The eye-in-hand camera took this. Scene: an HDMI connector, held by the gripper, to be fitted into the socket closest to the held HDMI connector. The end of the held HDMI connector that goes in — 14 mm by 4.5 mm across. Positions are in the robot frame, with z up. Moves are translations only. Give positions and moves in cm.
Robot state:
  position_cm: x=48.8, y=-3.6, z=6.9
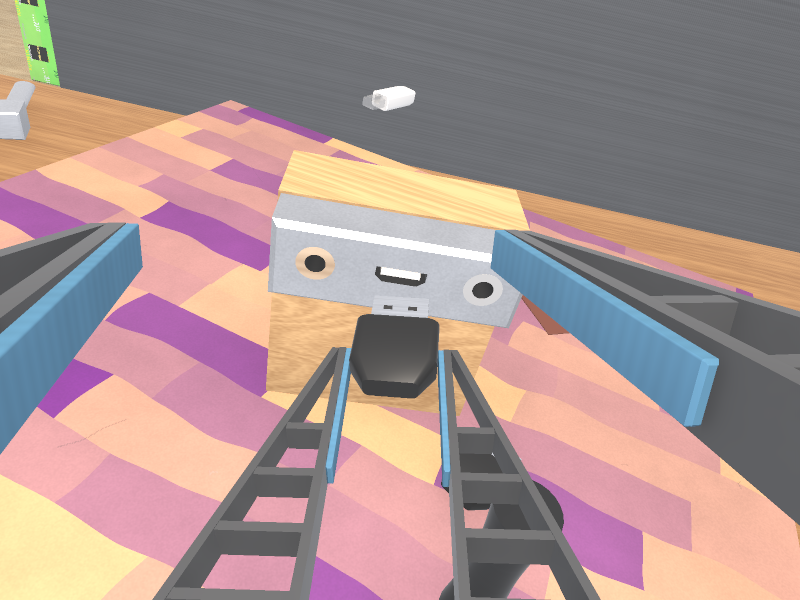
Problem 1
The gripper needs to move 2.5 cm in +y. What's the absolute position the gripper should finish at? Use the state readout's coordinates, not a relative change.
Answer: x=48.8, y=-1.1, z=6.9
